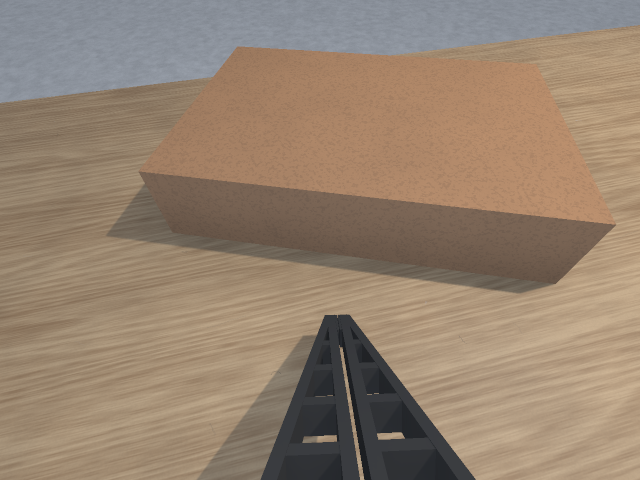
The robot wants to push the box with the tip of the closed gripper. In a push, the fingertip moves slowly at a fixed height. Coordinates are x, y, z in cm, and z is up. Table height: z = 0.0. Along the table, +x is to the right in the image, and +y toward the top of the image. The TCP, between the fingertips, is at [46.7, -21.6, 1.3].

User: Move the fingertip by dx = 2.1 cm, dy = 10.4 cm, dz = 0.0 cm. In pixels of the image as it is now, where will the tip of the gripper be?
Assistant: [365, 170]

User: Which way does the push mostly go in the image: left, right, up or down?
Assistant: up

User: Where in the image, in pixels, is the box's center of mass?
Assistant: [366, 142]

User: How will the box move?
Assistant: It slides along with almost no turn.

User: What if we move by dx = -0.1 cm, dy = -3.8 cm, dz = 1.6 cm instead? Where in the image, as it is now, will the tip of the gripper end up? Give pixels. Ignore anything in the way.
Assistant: [338, 409]

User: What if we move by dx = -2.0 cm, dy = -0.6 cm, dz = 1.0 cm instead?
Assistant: [290, 326]

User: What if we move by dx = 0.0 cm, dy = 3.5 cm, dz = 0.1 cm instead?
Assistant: [335, 256]

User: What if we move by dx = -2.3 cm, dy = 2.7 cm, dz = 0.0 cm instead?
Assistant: [288, 272]
